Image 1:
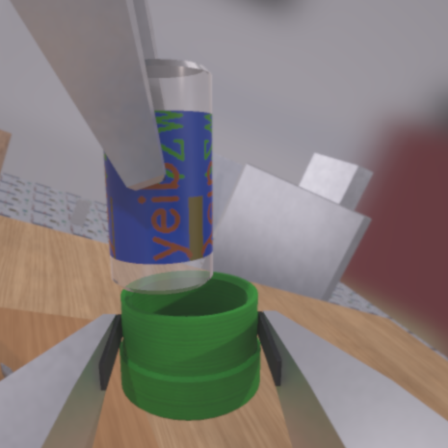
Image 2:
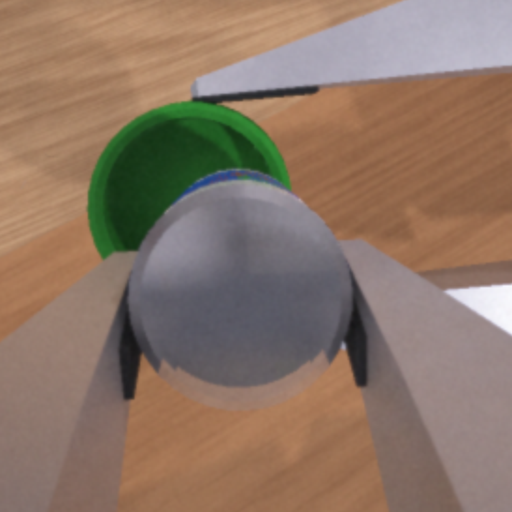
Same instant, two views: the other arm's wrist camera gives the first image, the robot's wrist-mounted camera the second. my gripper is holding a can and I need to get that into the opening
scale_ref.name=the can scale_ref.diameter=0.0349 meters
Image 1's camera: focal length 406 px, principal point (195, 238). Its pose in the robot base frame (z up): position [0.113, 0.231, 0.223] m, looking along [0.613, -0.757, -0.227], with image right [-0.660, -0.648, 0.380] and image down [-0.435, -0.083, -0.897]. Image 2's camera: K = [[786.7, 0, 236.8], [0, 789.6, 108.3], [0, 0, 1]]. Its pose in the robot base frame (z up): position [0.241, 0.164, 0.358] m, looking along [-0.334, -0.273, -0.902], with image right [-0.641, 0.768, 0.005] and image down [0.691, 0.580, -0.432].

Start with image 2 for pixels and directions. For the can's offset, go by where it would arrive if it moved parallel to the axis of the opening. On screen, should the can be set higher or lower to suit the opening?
higher

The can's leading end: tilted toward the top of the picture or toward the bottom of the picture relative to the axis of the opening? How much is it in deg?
0.2° up
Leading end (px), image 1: (162, 278)
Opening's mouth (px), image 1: (189, 290)
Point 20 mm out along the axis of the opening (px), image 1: (188, 239)
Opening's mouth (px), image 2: (190, 205)
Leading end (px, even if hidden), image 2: (237, 241)
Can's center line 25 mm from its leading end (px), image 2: (238, 257)
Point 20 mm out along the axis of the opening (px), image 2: (186, 212)
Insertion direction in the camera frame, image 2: [-0.01, 0.04, 1.00]
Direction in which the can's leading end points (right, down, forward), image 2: [-0.01, 0.04, 1.00]
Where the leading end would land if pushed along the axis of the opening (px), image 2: (237, 237)
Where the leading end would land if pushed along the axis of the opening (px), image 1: (163, 301)
